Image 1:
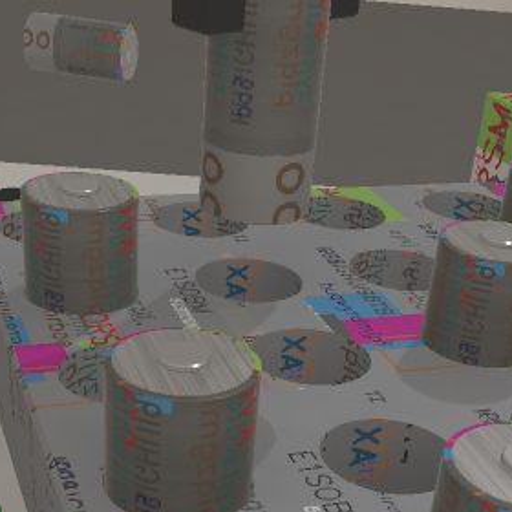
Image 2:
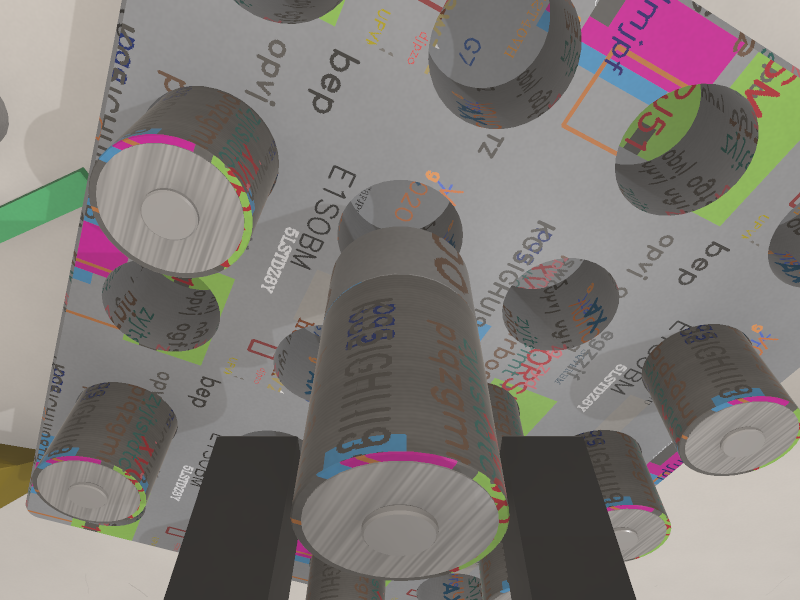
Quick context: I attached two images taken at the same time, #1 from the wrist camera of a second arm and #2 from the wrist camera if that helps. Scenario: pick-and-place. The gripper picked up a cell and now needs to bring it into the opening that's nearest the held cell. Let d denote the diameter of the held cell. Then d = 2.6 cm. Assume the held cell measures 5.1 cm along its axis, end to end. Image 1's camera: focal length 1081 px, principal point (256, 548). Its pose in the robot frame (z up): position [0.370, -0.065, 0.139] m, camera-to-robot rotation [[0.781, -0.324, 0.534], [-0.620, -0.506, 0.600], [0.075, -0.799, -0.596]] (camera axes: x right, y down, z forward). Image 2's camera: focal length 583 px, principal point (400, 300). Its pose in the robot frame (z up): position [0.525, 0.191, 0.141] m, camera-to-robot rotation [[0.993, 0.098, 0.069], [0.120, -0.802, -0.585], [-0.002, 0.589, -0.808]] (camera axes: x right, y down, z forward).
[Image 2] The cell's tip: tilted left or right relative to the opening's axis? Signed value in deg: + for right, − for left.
0

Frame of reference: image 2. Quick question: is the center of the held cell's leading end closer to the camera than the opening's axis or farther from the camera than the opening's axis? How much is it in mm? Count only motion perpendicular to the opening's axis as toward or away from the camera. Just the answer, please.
closer, 0.1 mm
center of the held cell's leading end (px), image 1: (254, 206)
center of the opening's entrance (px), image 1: (248, 279)
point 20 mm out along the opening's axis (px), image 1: (255, 198)
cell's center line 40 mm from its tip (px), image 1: (268, 20)
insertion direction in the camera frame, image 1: [-0.08, 0.80, 0.60]
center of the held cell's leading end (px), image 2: (399, 286)
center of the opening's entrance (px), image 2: (400, 238)
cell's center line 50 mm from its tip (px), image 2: (399, 525)
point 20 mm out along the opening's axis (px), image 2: (399, 292)
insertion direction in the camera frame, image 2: [0.00, -0.59, 0.81]
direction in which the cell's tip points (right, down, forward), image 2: [0.00, -0.59, 0.81]
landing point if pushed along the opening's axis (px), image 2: (400, 237)
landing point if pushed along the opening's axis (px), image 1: (248, 279)

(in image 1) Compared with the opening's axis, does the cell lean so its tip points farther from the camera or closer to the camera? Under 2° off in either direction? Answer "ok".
ok
